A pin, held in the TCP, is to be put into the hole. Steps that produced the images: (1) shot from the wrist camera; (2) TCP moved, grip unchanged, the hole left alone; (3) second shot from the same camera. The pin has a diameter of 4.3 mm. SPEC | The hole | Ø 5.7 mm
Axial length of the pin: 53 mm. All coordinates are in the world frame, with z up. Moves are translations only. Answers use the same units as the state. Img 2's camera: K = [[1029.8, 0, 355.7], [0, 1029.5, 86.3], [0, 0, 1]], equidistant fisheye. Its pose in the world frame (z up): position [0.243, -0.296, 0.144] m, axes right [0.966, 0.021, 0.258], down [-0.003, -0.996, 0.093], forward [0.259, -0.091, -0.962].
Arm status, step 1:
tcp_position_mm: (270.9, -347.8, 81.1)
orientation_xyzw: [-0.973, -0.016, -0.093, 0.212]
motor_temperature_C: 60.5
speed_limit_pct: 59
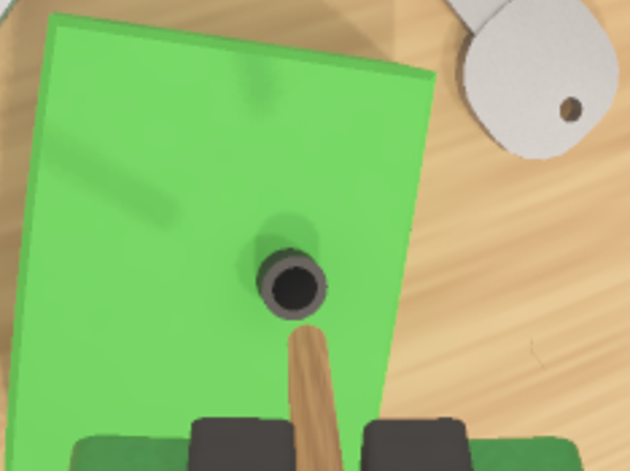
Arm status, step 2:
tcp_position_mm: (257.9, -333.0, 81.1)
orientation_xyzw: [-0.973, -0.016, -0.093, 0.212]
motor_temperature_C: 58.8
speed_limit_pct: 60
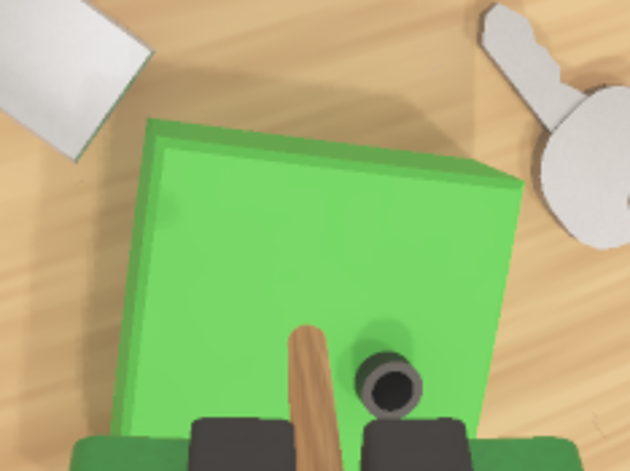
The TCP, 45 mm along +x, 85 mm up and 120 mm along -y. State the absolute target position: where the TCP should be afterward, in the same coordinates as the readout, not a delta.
(302.9, -453.0, 166.1)
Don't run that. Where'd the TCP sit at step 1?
(270.9, -347.8, 81.1)
